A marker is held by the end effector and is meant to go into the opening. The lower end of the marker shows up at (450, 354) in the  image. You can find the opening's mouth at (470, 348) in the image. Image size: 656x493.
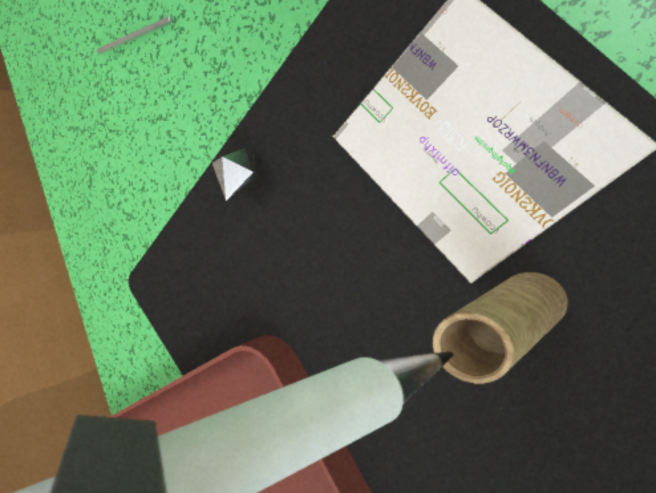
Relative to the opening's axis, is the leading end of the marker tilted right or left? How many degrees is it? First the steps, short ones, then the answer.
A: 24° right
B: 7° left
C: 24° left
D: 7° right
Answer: Leading end at (450, 354)
50 mm back along its center line: (339, 404)
If it were straight, that would be at (362, 420)
The difference has a component of 26.3 px left
At about 4.56 px/mm, that's 26.3 / 4.56 = 5.8 mm
Its rear end leans asin(5.8 / 50) = 7° that way, so its leading end points right
So: D
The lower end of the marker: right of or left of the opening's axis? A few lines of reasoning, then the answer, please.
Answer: Leading end at (450, 354), opening at (470, 348)
Gap along the axis ≈ 11.4 mm
Pushed straight in, it lands at (465, 342)
Its miss has a component of 5.9 px left
Scale that way ≈ 3.89 px/mm
Offset = 5.9 / 3.89 = 1.5 mm
So: left
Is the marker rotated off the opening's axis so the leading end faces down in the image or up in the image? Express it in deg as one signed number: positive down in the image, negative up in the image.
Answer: 1
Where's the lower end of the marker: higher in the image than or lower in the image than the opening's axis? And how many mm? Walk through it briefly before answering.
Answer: Leading end at (450, 354), opening at (470, 348)
Gap along the axis ≈ 11.4 mm
Pushed straight in, it lands at (465, 342)
Its miss has a component of 4.1 px up in the image
Scale that way ≈ 3.23 px/mm
Offset = 4.1 / 3.23 = 1.3 mm
So: higher, 1.3 mm
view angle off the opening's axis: 25°
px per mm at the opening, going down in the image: 3.2
